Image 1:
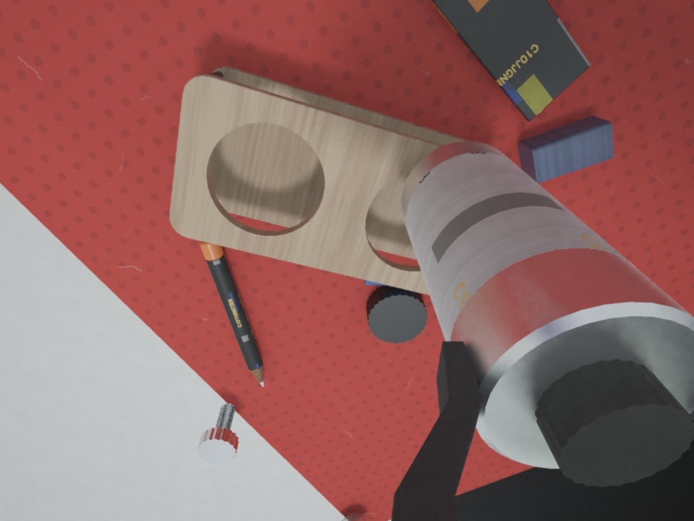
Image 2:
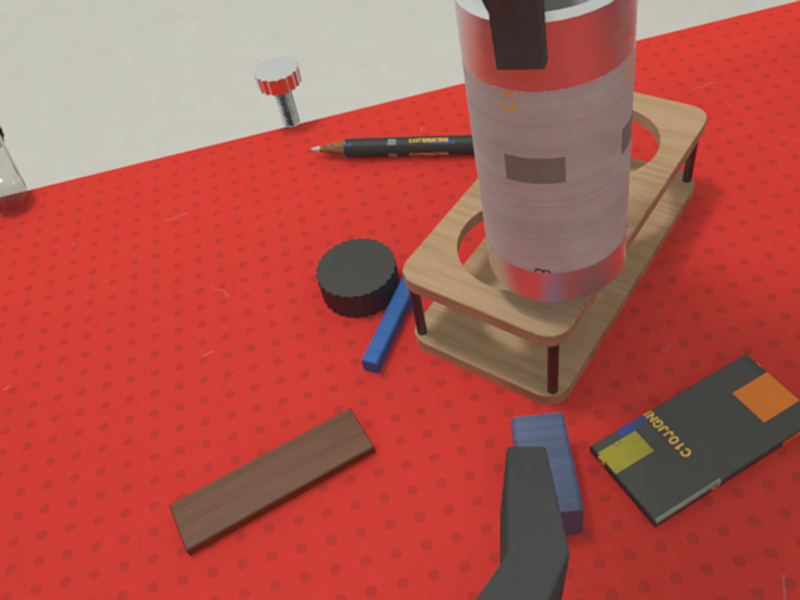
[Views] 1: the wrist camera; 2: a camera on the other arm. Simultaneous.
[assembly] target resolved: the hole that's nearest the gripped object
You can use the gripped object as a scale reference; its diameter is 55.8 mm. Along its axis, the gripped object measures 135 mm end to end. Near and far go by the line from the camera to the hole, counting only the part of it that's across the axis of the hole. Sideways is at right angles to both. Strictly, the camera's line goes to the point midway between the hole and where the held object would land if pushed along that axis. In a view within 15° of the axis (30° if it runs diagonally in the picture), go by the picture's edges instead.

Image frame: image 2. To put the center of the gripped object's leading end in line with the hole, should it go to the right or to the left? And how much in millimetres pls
15 mm left
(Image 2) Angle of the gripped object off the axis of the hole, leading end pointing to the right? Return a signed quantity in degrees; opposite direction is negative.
2.4
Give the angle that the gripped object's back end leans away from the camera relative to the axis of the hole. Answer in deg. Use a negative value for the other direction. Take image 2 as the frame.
0.7
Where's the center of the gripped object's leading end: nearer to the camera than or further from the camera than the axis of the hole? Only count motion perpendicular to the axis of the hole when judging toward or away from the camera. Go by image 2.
nearer
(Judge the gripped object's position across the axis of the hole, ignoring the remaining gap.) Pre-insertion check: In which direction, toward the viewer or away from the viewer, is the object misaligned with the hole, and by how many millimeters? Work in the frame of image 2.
Toward the viewer, 18 mm
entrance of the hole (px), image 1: [419, 224]
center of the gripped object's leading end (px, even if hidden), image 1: [457, 197]
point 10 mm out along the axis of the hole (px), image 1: [423, 232]
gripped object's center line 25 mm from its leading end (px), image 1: [472, 220]
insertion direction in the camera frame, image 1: [-0.04, -0.48, 0.88]
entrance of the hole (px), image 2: [521, 242]
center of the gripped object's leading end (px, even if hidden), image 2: [556, 254]
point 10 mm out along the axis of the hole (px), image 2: [520, 226]
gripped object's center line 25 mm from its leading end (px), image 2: [554, 210]
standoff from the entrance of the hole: 11 mm
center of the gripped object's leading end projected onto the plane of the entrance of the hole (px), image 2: [556, 272]
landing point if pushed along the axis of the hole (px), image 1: [451, 190]
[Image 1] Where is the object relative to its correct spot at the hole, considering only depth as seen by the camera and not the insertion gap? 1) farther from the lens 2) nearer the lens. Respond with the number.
2
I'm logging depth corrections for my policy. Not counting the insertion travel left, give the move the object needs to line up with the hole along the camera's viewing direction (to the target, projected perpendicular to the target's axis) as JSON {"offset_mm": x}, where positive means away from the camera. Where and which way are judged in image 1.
{"offset_mm": 7}
